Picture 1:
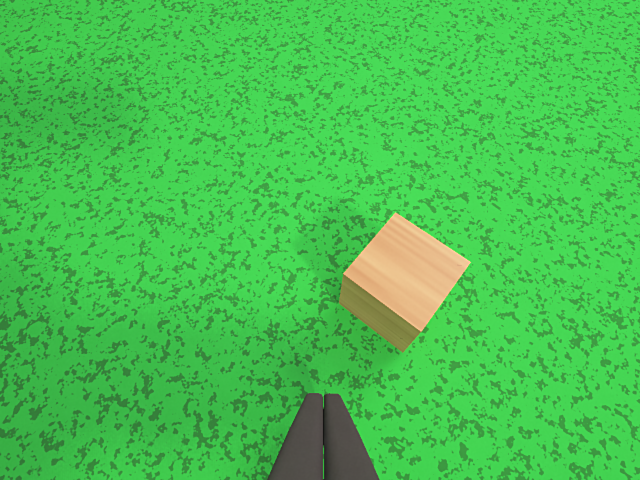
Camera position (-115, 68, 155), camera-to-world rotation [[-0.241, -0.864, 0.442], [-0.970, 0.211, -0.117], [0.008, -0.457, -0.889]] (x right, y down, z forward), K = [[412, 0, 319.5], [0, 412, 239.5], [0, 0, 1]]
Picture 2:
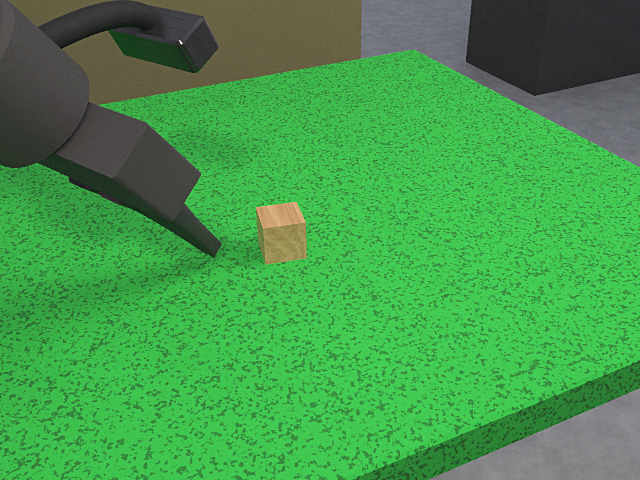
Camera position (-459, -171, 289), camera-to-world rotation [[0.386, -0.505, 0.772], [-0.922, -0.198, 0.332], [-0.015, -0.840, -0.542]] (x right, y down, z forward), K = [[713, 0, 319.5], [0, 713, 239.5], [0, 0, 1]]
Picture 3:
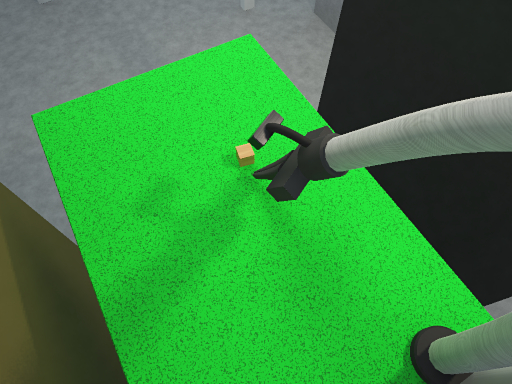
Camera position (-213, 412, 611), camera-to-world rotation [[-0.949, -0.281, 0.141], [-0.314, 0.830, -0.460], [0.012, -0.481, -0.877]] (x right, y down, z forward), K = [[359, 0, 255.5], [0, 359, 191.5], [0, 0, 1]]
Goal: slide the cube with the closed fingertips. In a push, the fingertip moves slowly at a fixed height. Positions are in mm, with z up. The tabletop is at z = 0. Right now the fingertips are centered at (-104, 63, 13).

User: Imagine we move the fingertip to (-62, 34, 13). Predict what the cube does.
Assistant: It slides, and turns clockwise by about 30° (seen from above).
